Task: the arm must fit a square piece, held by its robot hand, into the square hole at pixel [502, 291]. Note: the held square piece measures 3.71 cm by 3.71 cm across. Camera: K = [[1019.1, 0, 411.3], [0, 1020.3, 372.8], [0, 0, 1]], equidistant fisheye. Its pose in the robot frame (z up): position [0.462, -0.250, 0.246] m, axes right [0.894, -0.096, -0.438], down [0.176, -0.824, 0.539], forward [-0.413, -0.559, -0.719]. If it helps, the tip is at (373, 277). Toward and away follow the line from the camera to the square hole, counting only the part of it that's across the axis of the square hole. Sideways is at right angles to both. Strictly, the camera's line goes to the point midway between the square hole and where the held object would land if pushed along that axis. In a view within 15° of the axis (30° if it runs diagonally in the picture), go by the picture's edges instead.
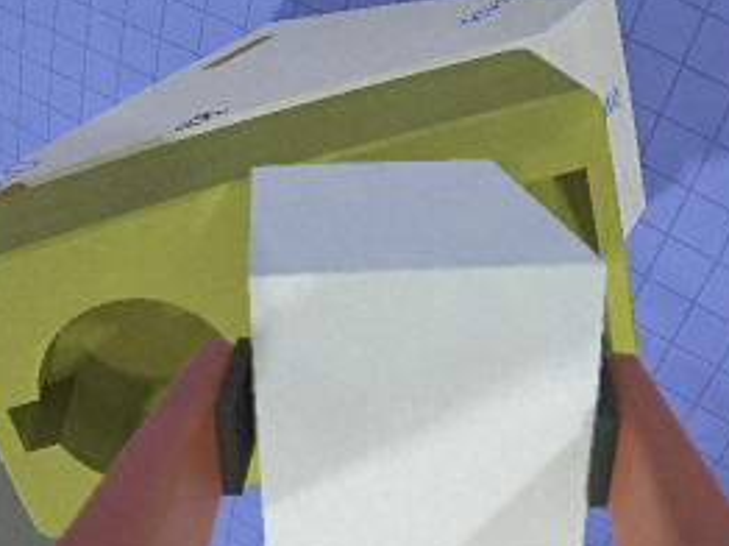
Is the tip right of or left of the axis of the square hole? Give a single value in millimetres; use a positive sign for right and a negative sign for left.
-18.4
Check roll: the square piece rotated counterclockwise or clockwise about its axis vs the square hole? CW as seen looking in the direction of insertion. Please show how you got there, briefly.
Across its tip, its midline runs from (257, 282) to (487, 272)
Matched to the square hole, that would run from (261, 308) to (484, 246)
So it's rolled about 14° clockwise
Answer: clockwise
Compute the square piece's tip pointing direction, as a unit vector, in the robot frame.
[-0.57, -0.18, -0.80]
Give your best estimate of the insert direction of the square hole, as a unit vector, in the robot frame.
[-0.59, -0.08, -0.80]
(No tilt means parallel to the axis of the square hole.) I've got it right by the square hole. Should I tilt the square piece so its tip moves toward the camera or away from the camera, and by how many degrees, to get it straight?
Tip toward the camera, 5°
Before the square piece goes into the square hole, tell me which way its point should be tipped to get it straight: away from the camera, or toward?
Toward
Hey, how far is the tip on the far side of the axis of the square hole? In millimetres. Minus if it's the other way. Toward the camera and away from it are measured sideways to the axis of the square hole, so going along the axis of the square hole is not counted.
-19.9
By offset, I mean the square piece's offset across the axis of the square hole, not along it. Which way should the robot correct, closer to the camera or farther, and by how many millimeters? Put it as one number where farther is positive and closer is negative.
+19.9 mm
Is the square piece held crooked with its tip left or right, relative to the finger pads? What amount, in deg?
left, 9°
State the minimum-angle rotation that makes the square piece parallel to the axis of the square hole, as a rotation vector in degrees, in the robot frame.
[4, 1, -3]
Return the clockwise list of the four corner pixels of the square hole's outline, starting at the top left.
(375, 223), (586, 167), (614, 353), (423, 408)
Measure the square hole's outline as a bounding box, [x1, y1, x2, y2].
[375, 167, 614, 408]
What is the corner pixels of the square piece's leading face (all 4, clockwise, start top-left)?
(252, 166), (490, 160), (484, 378), (262, 389)
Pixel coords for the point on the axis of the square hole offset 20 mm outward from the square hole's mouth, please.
(532, 341)
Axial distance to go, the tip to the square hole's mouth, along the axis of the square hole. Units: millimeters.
13.8 mm
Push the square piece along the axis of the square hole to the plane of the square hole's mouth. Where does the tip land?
(362, 246)
